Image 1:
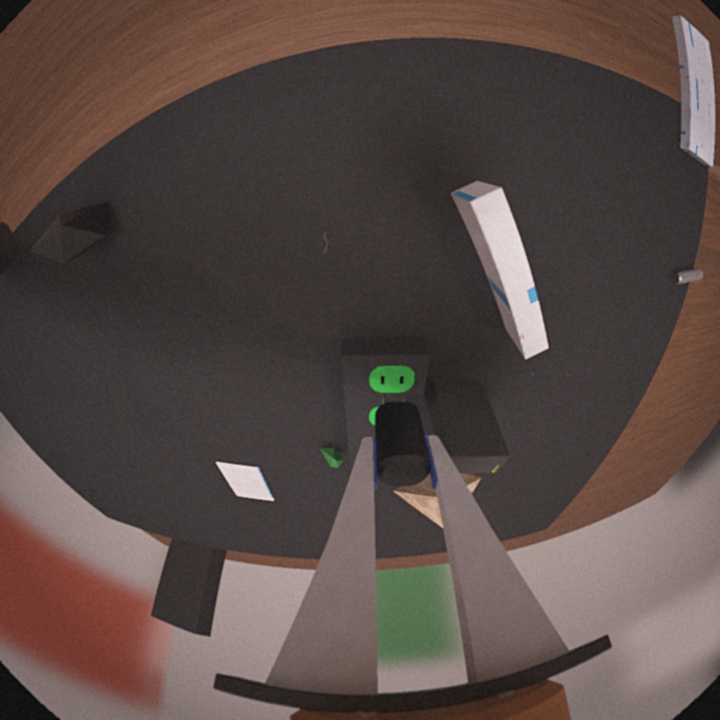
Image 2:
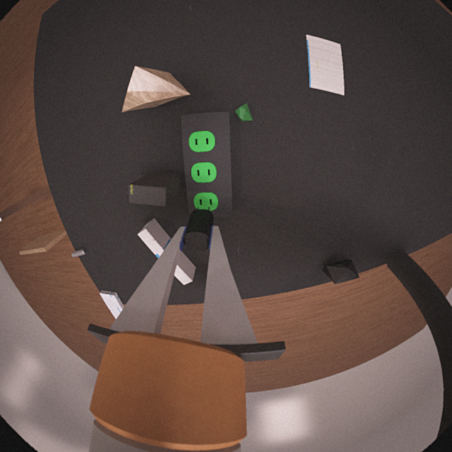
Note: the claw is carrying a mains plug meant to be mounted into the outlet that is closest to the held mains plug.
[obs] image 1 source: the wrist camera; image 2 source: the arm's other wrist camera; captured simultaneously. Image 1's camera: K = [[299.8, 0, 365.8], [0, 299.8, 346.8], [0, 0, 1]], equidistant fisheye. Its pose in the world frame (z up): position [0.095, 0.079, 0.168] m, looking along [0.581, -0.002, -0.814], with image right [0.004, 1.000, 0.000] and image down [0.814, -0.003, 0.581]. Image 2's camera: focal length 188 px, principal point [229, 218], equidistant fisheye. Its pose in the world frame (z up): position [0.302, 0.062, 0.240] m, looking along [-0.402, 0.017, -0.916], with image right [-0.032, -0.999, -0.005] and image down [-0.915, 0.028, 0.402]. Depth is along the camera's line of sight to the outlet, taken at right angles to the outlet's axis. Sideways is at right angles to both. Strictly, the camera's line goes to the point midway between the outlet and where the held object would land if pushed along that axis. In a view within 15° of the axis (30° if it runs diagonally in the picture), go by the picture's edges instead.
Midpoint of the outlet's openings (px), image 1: [392, 380]
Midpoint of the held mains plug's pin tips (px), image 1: [394, 397]
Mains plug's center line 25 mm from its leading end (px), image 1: [397, 424]
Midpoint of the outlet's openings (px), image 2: [205, 202]
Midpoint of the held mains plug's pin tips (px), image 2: [203, 209]
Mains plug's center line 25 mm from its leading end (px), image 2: [201, 221]
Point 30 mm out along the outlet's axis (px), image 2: [202, 210]
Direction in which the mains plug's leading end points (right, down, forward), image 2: [0.00, -0.54, 0.84]
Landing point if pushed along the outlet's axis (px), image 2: [205, 203]
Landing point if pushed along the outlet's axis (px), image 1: [392, 377]
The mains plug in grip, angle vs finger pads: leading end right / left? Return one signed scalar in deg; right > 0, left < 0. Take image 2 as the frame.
0
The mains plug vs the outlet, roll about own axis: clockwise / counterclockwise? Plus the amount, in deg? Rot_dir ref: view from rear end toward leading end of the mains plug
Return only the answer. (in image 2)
0 deg
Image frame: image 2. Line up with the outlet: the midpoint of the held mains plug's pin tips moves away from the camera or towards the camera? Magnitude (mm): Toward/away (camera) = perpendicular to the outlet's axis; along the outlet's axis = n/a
2 mm towards
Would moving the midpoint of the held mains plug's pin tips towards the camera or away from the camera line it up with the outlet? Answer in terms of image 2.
Towards
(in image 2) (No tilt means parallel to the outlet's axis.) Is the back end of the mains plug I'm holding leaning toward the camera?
No.
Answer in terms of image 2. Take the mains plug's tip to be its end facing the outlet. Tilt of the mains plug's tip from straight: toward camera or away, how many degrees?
Toward, 8°
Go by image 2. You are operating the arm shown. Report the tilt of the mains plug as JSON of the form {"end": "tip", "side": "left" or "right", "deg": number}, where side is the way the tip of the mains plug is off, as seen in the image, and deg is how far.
{"end": "tip", "side": "left", "deg": 4}
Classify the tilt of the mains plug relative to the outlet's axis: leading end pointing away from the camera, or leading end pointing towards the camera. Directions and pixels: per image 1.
Away
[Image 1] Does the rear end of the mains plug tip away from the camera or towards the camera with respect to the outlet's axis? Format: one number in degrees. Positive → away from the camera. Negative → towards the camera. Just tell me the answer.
-9
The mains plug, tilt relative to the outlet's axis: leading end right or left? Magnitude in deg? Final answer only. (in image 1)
1 deg left
